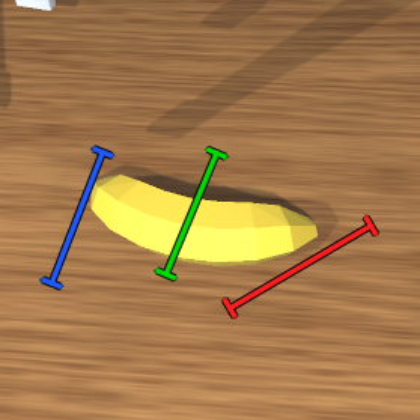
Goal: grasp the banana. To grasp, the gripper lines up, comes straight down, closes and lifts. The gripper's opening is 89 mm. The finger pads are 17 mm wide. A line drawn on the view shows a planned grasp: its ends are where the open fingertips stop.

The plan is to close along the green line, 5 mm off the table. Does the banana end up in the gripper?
Yes.
